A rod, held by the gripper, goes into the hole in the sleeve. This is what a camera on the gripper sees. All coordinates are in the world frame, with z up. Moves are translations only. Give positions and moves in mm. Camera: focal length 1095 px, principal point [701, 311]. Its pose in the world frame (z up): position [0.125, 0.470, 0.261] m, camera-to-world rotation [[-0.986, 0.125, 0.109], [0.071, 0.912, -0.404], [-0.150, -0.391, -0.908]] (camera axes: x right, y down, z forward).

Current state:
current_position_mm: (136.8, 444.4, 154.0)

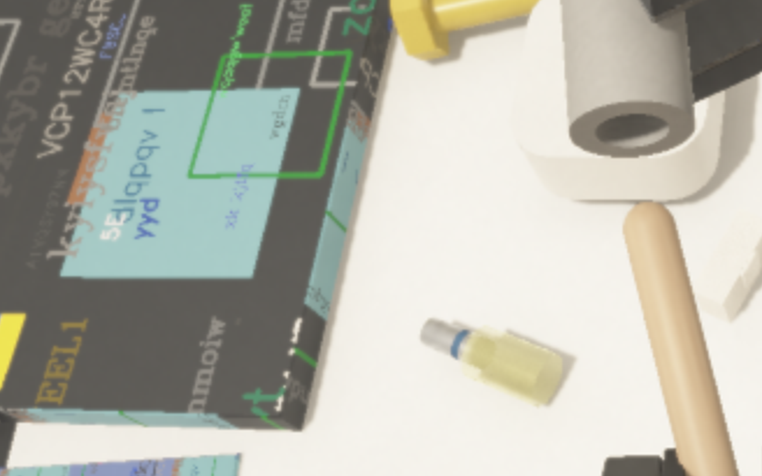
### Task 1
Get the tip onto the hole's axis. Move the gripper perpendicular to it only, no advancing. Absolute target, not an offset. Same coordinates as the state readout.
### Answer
(137.0, 444.6, 155.9)
